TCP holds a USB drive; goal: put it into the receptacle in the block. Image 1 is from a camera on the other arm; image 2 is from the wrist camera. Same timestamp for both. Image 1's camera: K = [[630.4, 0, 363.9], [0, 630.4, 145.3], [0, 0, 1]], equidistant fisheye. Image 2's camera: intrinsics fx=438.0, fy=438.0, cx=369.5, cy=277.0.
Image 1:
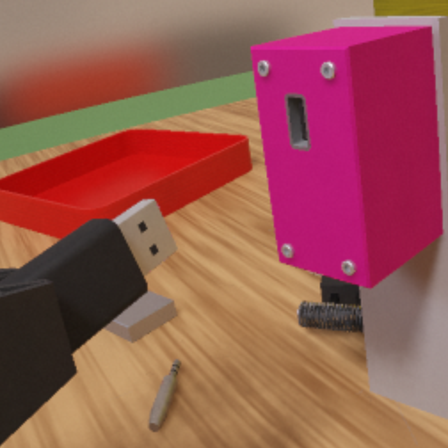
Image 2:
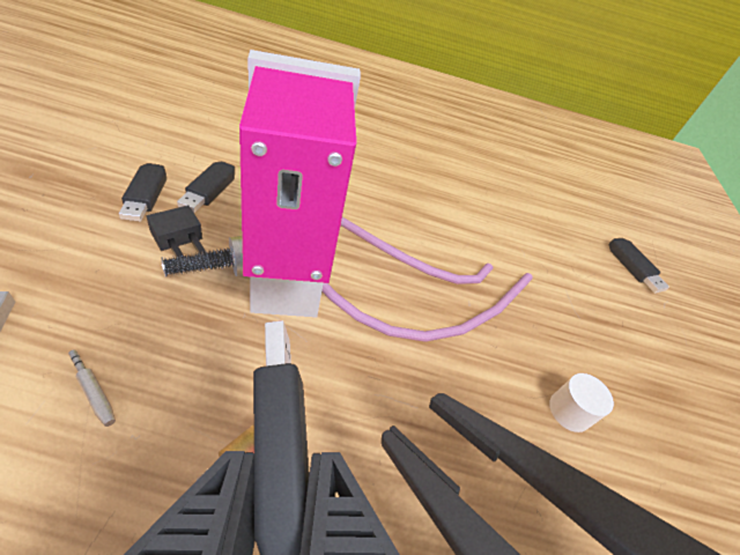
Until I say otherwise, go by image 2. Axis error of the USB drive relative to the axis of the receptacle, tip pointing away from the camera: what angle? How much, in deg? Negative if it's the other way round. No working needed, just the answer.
-8
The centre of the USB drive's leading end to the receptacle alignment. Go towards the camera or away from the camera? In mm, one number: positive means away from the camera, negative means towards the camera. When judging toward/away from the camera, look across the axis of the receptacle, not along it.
-10.0
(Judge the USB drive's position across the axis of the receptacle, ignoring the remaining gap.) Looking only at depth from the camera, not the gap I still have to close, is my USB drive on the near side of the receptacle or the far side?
It's on the far side.
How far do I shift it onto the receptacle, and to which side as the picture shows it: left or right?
0.8 mm to the left
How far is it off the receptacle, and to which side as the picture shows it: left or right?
0.8 mm to the right
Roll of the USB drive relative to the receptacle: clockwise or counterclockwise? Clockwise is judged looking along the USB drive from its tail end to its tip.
counterclockwise
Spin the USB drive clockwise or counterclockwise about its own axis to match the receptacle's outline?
clockwise
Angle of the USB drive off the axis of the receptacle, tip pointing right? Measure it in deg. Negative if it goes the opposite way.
-7
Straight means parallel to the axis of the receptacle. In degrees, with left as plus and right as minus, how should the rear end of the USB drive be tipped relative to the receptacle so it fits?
+7°
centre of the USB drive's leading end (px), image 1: (160, 224)
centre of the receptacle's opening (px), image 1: (297, 122)
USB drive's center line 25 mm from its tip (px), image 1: (71, 291)
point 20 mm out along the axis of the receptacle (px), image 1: (239, 144)
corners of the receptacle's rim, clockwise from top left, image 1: (287, 96), (302, 97), (308, 147), (293, 145)
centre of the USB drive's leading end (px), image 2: (277, 331)
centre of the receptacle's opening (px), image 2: (289, 190)
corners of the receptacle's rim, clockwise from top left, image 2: (281, 172), (299, 174), (296, 207), (279, 205)
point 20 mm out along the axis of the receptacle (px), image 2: (284, 235)
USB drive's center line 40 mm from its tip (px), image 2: (284, 505)
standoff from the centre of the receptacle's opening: 45.2 mm
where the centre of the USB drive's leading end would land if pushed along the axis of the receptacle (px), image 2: (289, 215)
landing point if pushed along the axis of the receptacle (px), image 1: (303, 160)
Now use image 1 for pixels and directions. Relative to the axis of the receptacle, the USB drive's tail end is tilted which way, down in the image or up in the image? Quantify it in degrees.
down, 10 degrees
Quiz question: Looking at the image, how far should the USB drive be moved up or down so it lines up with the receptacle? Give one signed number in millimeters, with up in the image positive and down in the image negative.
+9.6 mm
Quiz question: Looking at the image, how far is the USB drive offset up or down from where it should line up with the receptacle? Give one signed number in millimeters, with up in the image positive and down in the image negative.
-9.6 mm
